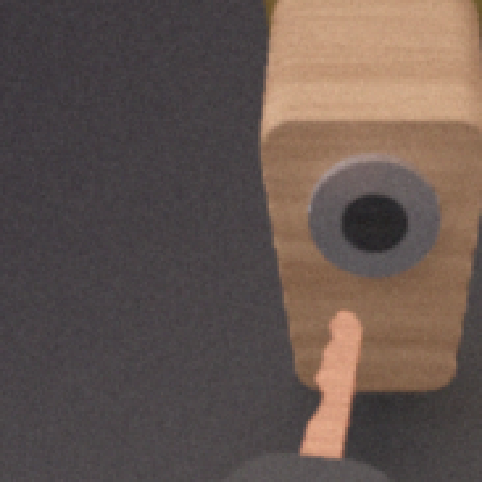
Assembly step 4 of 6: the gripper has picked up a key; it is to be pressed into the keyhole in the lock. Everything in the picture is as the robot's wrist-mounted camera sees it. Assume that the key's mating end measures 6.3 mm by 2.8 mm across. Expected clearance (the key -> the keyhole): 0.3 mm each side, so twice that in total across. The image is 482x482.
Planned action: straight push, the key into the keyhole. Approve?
No. Tilt the key's rear end 7.0 degrees right, pivoting on its leading end. Shift the key 4.7 mm right. Then guide it straight in.
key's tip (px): [346, 317]
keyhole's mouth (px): [374, 224]
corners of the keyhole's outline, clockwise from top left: [355, 216], [393, 216], [393, 232], [356, 232]
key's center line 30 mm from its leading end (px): [318, 471]
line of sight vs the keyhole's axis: 39.6 degrees
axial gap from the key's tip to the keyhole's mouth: 21.5 mm
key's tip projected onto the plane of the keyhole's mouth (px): [348, 225]
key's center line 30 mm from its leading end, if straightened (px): [342, 471]
